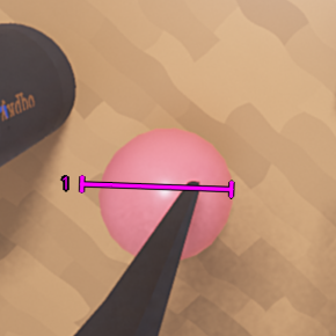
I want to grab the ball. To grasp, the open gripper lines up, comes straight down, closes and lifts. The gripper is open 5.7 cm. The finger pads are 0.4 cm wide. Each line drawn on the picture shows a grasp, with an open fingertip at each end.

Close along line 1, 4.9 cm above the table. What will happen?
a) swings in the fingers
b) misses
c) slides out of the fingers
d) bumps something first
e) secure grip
c
